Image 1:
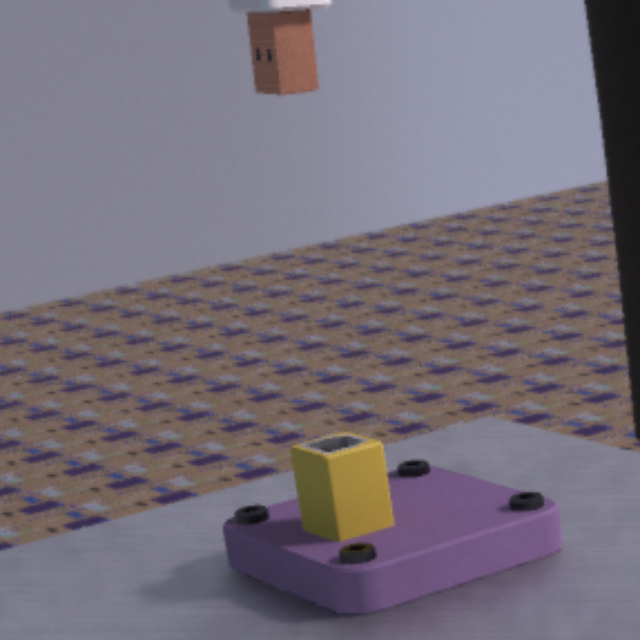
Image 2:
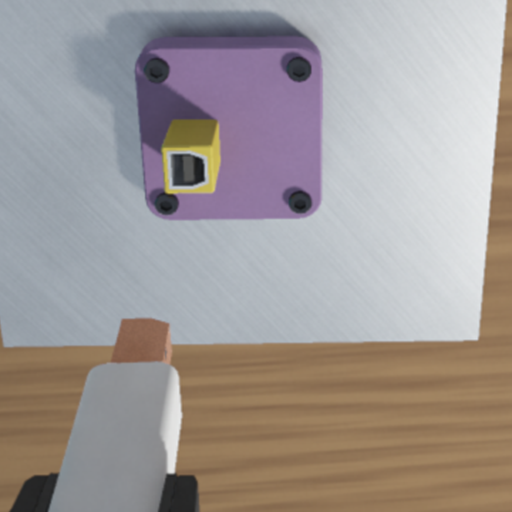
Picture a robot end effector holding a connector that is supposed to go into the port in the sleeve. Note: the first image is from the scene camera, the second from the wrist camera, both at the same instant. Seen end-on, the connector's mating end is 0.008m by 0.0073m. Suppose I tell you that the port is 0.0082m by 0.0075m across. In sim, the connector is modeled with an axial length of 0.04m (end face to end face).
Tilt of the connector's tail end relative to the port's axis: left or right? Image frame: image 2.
right
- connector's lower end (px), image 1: (289, 91)
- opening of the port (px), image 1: (335, 443)
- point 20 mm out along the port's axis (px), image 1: (317, 322)
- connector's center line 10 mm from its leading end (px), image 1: (281, 23)
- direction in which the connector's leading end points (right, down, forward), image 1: [0.05, 0.93, 0.37]
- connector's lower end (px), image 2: (147, 337)
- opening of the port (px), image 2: (188, 170)
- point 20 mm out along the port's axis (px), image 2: (174, 217)
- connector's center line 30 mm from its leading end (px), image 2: (112, 506)
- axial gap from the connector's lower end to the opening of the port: 55.6 mm
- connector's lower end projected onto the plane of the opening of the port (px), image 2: (192, 170)
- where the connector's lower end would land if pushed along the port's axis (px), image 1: (341, 442)
